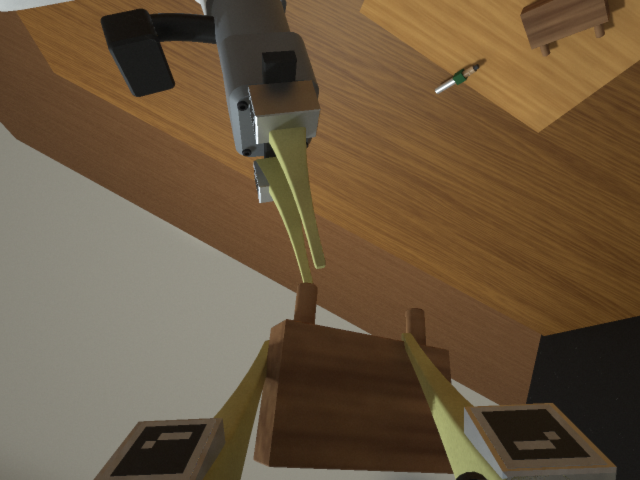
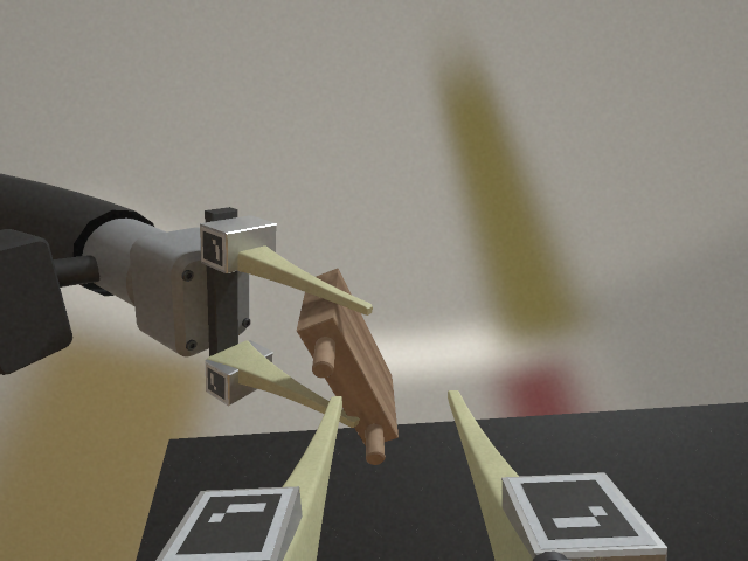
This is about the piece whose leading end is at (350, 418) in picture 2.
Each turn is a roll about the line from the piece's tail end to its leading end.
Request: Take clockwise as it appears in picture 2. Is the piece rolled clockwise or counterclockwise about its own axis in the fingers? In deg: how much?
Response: counterclockwise, 28.6°
